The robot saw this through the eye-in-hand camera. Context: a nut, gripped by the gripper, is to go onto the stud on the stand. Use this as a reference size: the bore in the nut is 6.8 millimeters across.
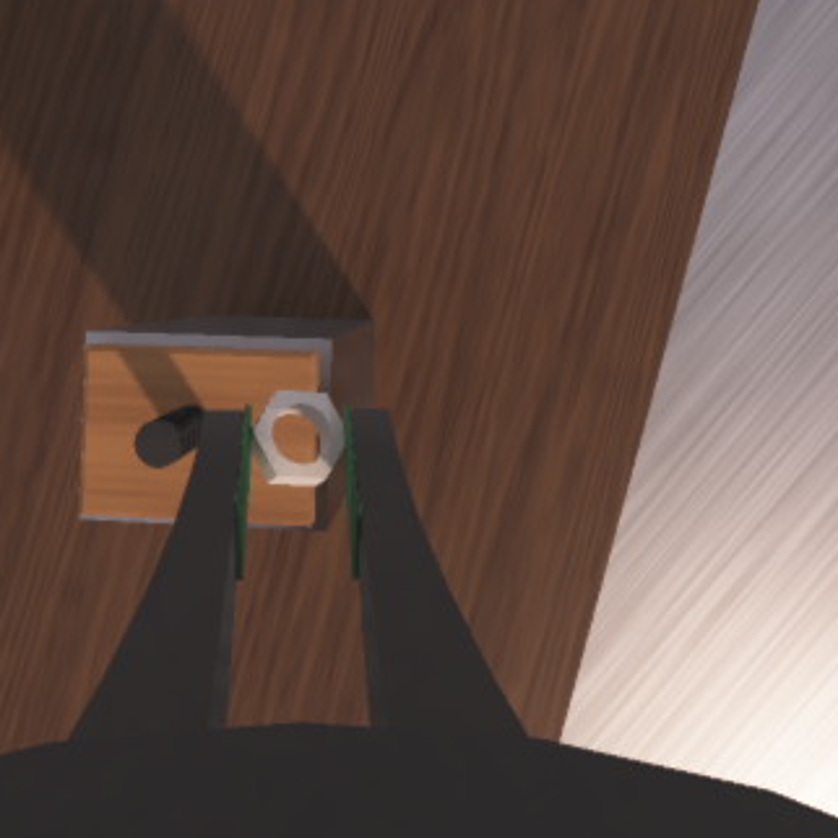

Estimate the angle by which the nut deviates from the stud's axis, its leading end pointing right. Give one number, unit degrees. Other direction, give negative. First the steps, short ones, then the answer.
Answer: Leading end at (291, 443)
10 mm back along its center line: (312, 424)
If it were straight, that would be at (279, 454)
The difference has a component of 31.1 px right
At about 9.24 px/mm, that's 31.1 / 9.24 = 3.4 mm
Its rear end leans asin(3.4 / 10) = 20° that way, so its leading end points left
Answer: -20

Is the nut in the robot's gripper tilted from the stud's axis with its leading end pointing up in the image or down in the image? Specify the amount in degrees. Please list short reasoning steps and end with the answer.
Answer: Leading end at (291, 443)
10 mm back along its center line: (312, 424)
If it were straight, that would be at (279, 454)
The difference has a component of 29.9 px up in the image
At about 9.39 px/mm, that's 29.9 / 9.39 = 3.2 mm
Its rear end leans asin(3.2 / 10) = 19° that way, so its leading end points down in the image
Answer: down, 19°

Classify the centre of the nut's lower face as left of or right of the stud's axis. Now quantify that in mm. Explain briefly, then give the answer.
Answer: Leading end at (291, 443), stud at (157, 444)
Gap along the axis ≈ 5.6 mm
Pushed straight on, it lands at (298, 437)
Its miss has a component of 140.8 px right
Scale that way ≈ 8.21 px/mm
Offset = 140.8 / 8.21 = 17.1 mm
Answer: right, 17.1 mm

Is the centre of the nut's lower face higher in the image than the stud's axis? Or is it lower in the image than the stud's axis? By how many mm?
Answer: higher, 1.1 mm

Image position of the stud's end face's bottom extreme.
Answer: (157, 468)

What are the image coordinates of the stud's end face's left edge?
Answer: (133, 444)

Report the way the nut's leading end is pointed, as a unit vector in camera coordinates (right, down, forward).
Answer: [-0.23, 0.37, 0.90]

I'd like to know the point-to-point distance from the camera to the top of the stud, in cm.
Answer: 15.6 cm
